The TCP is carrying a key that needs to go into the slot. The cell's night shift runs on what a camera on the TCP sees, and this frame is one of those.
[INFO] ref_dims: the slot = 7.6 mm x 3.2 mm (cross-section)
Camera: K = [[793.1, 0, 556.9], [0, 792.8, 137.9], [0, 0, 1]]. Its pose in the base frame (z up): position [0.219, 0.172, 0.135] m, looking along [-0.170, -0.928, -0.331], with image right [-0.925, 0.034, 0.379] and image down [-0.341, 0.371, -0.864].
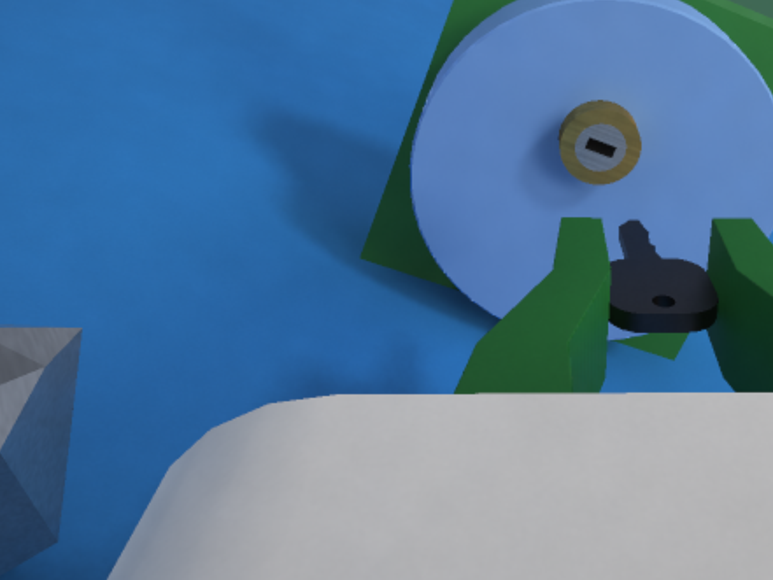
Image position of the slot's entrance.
[600, 147]
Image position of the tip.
[633, 226]
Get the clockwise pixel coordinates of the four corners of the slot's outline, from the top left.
[589, 137], [616, 147], [611, 158], [584, 148]
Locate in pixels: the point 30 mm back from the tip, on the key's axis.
[658, 298]
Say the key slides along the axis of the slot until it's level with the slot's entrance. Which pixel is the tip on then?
[615, 156]
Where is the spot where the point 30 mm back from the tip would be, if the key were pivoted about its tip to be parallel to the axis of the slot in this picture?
[654, 306]
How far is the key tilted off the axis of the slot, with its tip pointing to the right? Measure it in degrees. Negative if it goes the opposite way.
-2
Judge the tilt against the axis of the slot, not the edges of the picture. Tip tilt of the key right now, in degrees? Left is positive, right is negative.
+2°
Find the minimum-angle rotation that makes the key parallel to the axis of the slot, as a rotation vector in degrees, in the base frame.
[-3, 0, 0]
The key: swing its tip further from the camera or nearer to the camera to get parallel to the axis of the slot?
nearer
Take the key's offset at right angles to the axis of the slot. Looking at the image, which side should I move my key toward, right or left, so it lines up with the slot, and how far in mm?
Left, 3.1 mm
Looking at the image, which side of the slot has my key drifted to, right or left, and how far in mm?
Right, 3.1 mm
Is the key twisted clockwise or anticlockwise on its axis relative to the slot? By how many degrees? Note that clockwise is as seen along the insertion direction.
anticlockwise, 21°
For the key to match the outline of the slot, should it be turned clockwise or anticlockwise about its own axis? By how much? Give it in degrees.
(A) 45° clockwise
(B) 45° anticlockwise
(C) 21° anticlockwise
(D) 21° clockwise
D
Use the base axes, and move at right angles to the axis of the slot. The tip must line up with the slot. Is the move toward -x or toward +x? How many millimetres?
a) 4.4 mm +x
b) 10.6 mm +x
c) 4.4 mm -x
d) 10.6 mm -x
a
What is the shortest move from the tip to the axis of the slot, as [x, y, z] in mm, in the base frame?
[4.4, 0.0, 0.7]
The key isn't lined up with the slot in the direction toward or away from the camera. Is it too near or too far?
Too far
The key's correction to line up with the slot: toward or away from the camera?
Toward
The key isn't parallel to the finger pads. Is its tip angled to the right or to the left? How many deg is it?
left, 1°
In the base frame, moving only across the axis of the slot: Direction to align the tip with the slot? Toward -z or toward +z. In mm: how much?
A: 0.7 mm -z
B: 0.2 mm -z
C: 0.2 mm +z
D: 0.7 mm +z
D
